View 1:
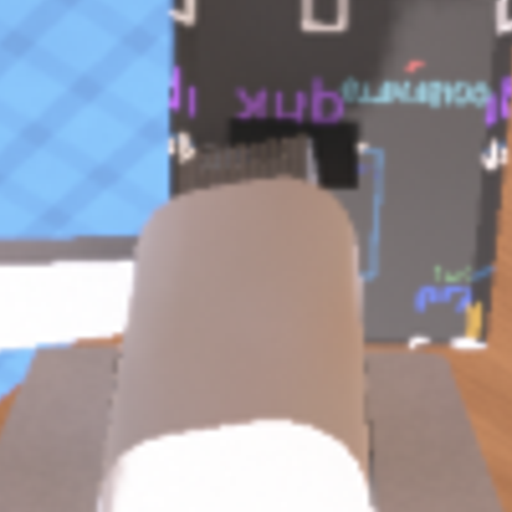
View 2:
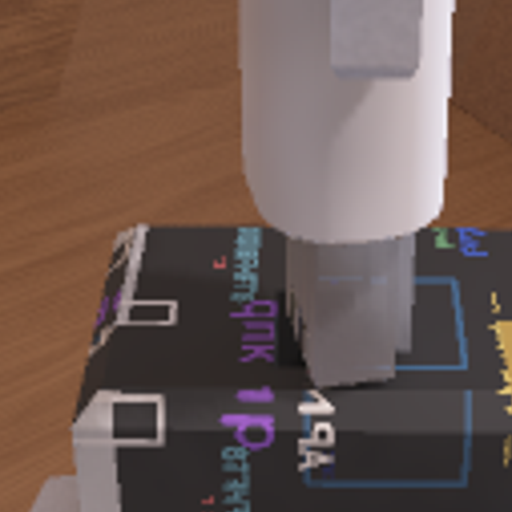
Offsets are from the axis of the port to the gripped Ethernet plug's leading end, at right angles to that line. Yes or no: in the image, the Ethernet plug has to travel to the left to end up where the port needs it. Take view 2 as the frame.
Yes
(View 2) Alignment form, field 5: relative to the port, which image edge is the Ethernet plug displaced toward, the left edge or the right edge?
Right edge
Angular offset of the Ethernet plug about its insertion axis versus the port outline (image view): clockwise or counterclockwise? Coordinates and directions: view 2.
counterclockwise
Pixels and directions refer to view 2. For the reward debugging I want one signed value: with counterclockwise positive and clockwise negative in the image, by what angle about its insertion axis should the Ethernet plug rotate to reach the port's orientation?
-13.1°
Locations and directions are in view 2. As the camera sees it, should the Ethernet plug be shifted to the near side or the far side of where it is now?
the far side
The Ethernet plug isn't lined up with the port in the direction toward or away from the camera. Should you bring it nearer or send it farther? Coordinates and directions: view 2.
Farther
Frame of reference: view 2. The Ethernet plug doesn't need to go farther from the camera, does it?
Yes, it does.
